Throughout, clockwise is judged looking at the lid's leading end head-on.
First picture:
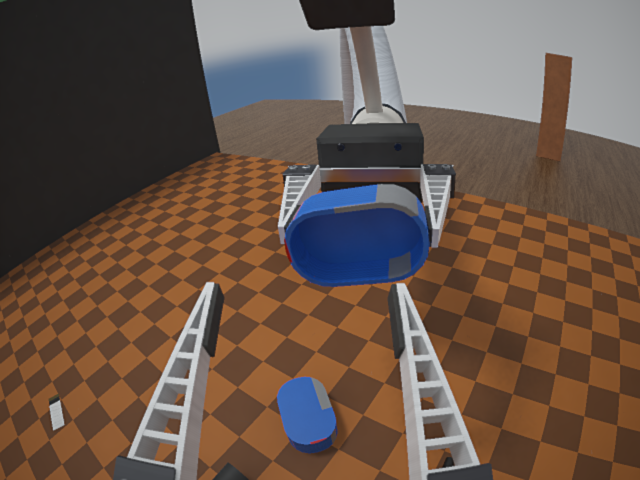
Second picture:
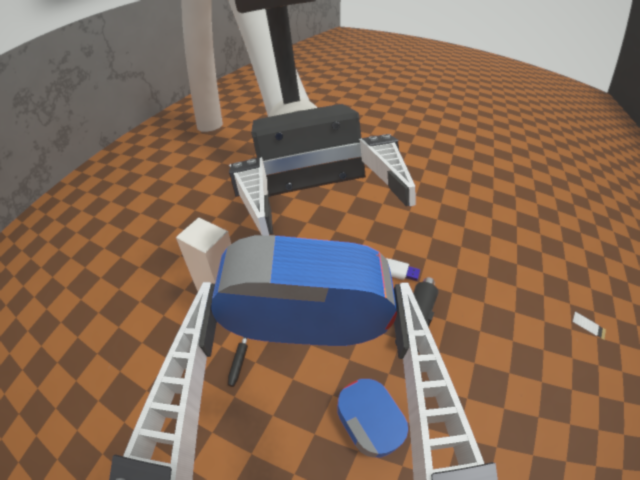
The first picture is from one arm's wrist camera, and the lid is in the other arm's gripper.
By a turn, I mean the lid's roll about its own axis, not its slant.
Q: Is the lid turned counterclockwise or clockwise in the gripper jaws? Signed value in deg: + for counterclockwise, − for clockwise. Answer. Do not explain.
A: 8.2
